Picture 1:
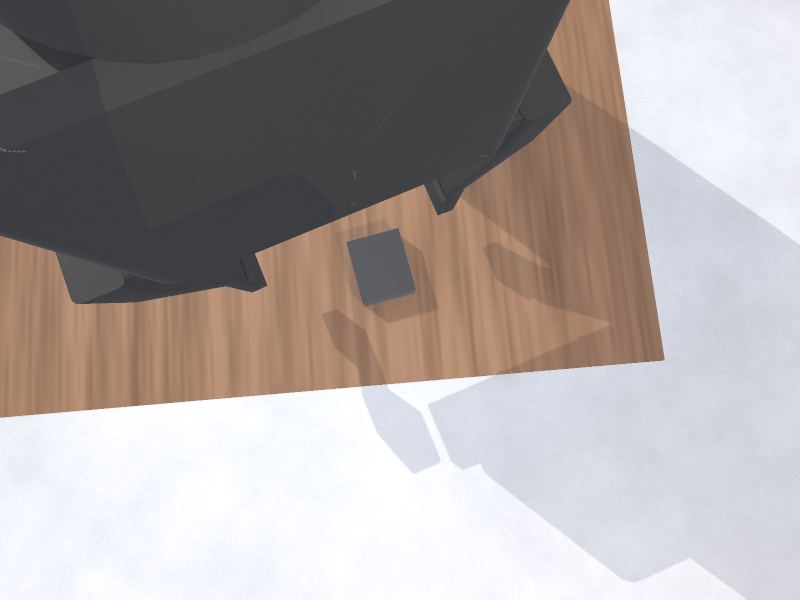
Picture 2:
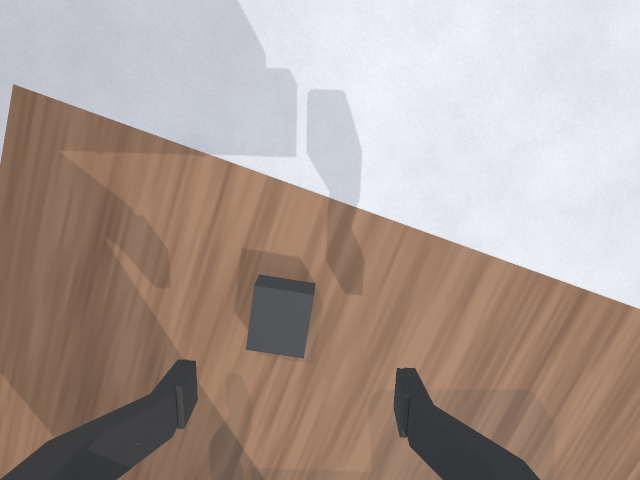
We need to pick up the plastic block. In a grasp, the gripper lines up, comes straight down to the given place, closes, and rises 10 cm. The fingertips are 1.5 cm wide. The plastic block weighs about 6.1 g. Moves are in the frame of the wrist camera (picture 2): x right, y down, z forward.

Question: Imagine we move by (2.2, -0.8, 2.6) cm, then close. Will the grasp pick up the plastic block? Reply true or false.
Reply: false

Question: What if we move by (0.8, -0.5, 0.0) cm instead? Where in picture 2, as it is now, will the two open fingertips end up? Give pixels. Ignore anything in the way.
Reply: (219, 366) and (417, 374)
